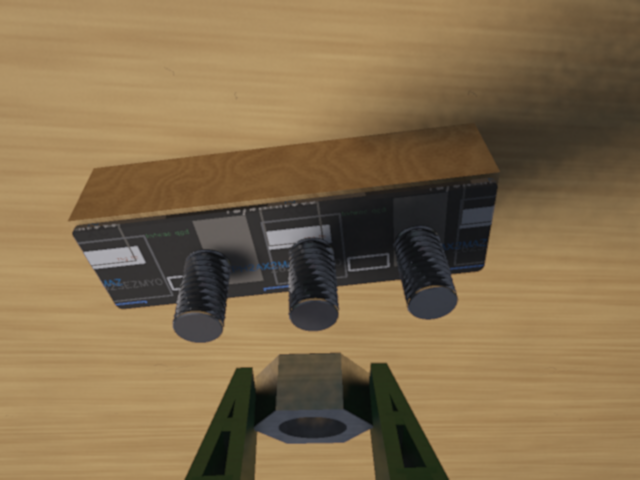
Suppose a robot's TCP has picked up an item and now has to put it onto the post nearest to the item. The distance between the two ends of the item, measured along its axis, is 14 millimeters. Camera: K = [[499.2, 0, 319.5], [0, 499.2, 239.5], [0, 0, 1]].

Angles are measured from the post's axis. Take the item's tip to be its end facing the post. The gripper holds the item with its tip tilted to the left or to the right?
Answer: The tip is tilted to the right.

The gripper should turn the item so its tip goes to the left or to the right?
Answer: So the tip goes to the left.

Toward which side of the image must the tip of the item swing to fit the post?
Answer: Left

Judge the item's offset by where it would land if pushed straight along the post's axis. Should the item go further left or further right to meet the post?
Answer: right

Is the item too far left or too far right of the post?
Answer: left

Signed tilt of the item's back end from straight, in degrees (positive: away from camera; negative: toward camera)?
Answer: +9°

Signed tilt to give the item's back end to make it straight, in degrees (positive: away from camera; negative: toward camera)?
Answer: -9°

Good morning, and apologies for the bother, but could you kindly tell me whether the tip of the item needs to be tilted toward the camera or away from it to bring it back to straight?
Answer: Away

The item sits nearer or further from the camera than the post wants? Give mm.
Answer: Nearer, 8.0 mm.

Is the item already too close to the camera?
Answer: Yes
